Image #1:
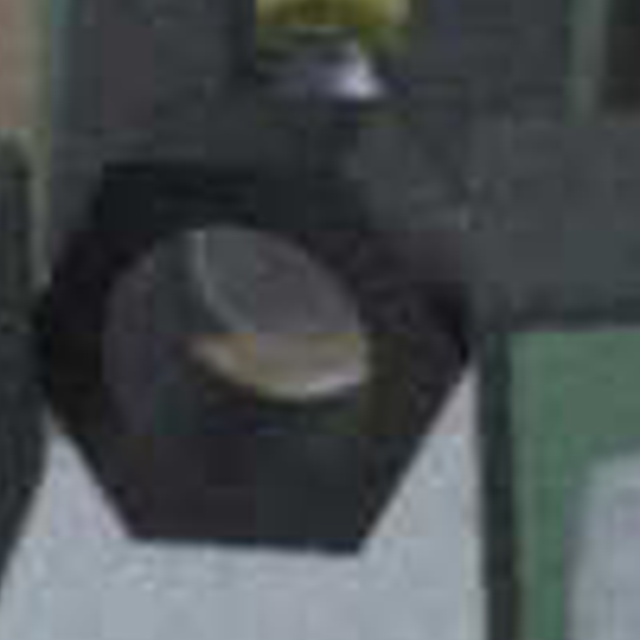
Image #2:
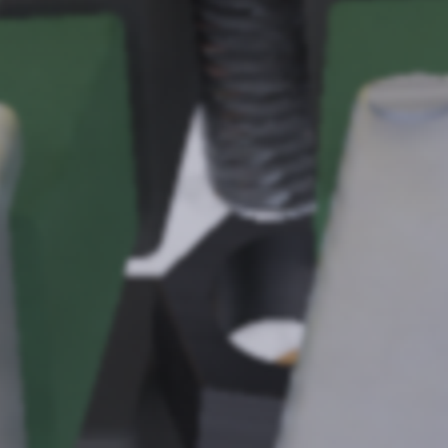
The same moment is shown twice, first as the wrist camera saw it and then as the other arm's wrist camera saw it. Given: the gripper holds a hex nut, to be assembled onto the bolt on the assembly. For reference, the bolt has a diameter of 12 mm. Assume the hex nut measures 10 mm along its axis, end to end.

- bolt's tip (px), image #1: (299, 247)
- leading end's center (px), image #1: (285, 274)
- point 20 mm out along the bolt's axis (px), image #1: (275, 378)
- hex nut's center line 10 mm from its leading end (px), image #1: (235, 356)
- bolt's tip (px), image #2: (280, 170)
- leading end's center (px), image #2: (290, 295)
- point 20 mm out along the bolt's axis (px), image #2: (305, 367)
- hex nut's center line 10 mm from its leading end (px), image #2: (282, 383)
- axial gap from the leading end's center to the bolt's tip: 10.6 mm
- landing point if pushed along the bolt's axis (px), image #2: (277, 187)
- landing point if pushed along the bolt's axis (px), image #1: (297, 212)
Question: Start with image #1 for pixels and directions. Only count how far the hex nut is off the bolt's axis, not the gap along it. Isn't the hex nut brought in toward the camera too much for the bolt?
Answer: Yes
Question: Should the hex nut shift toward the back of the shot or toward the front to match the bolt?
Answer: Toward the back
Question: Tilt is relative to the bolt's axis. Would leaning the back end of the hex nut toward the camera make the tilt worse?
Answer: No
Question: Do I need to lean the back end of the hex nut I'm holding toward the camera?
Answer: Yes.
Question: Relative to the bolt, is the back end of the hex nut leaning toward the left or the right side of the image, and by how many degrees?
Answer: Toward the left side, 9 degrees
